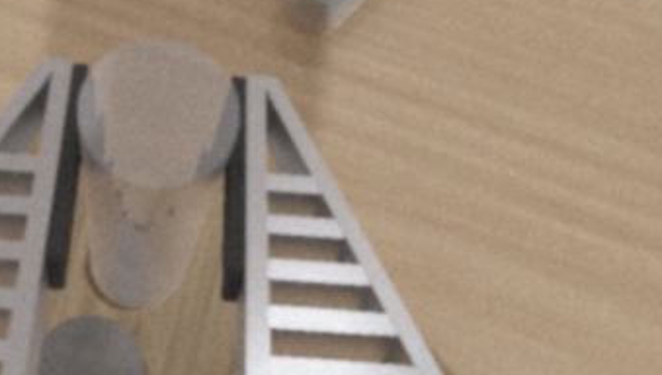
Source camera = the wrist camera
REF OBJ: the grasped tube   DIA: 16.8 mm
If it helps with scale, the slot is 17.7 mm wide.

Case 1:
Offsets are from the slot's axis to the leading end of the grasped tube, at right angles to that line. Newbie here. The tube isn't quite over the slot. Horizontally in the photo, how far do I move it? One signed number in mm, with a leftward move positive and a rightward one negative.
+2 mm
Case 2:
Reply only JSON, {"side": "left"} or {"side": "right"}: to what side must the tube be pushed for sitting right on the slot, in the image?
{"side": "left"}
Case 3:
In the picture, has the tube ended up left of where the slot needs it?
No
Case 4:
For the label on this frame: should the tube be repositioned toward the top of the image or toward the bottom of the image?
Top
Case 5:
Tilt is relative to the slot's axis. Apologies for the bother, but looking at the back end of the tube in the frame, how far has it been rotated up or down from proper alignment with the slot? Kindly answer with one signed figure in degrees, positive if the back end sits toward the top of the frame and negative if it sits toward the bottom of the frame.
+2°
